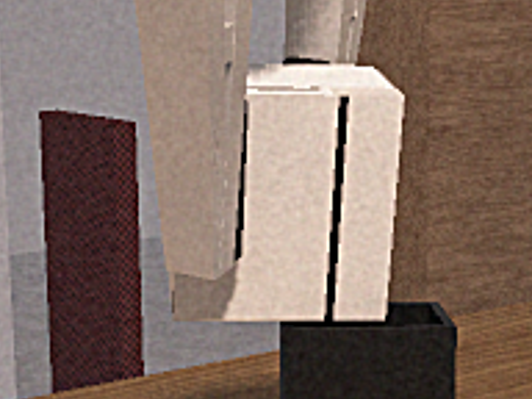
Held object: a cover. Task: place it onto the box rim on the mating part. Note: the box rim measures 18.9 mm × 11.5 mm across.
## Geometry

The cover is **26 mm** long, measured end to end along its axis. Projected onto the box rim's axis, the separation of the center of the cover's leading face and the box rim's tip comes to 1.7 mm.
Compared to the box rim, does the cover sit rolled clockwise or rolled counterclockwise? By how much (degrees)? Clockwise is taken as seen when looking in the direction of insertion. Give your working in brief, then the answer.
Across its leading end, its midline runs from (170, 295) to (370, 294)
Matched to the box rim, that would run from (170, 291) to (371, 298)
So it's rolled about 5° counterclockwise
Final answer: counterclockwise, 5 degrees
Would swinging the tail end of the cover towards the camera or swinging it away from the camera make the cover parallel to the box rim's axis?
away
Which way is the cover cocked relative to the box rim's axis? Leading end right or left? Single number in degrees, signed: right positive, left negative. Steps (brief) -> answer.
Leading end at (271, 294)
20 mm back along its center line: (279, 127)
If it were straight, that would be at (270, 123)
The difference has a component of 10.3 px right
At about 8.91 px/mm, that's 10.3 / 8.91 = 1.2 mm
Its tail end leans asin(1.2 / 20) = 3° that way, so its leading end points left
Final answer: -3
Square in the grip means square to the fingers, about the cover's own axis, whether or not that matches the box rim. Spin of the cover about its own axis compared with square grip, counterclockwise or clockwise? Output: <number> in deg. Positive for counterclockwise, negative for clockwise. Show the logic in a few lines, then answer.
Across its leading end, its midline runs from (170, 295) to (370, 294)
Square in the fingers, that would run from (181, 276) to (366, 314)
So it's rolled about 30° counterclockwise
Final answer: +30
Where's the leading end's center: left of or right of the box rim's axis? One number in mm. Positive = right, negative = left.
-10.7
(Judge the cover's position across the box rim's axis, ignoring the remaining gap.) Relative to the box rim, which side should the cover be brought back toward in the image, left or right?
Right
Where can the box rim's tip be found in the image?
(364, 315)
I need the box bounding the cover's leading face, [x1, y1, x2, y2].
[167, 269, 385, 323]
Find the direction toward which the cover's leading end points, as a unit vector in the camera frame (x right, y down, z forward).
[-0.04, 0.95, 0.31]
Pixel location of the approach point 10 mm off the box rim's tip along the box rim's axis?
(365, 228)
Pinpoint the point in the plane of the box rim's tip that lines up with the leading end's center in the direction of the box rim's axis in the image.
(271, 308)
